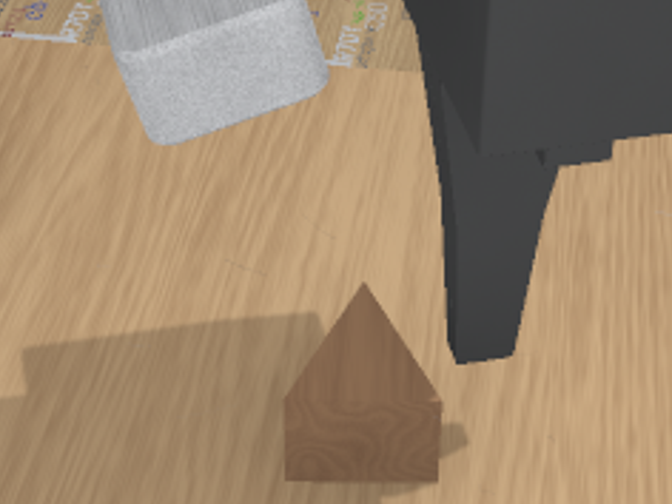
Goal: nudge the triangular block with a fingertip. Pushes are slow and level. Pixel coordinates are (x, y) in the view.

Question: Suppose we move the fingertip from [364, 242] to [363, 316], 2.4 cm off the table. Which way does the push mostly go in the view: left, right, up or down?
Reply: down

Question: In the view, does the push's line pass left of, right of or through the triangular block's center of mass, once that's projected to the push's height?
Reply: Through it

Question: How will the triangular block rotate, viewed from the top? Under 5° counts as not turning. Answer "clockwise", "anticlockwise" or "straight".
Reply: straight
